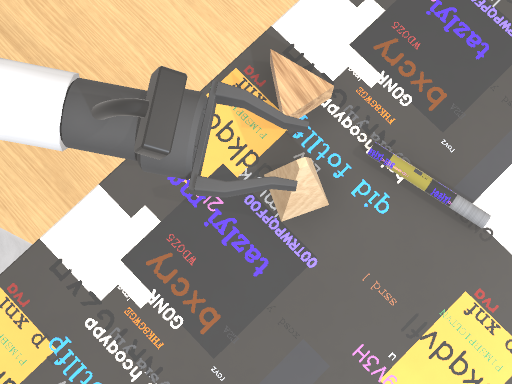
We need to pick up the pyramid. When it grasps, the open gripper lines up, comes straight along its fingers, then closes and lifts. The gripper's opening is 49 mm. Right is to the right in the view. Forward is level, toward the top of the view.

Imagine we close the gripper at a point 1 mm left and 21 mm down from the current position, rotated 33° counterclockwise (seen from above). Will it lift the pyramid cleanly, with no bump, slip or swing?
Yes
